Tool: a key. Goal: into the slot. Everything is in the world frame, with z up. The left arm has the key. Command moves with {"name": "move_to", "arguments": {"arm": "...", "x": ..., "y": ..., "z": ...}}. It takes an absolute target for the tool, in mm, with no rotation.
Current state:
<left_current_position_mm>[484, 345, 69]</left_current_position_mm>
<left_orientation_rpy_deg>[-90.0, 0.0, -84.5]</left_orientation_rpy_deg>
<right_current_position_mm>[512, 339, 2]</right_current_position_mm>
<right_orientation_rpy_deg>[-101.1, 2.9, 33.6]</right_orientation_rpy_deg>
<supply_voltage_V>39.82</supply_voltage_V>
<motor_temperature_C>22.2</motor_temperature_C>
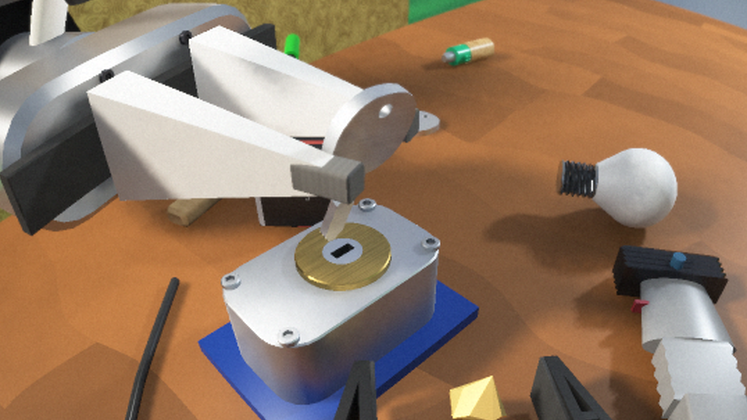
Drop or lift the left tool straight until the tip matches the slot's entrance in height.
{"name": "move_to", "arguments": {"arm": "left", "x": 484, "y": 345, "z": 57}}
